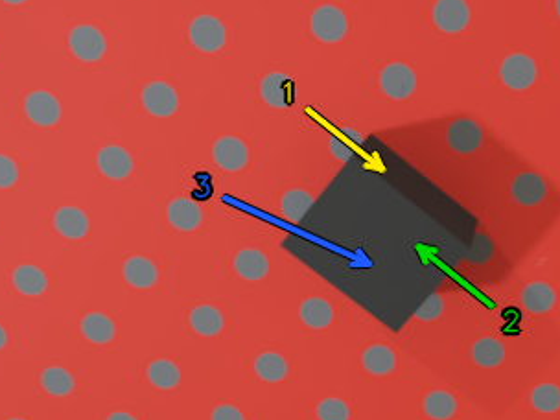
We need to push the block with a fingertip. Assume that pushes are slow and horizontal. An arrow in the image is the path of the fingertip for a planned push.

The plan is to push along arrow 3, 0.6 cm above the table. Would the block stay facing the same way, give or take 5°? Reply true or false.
false
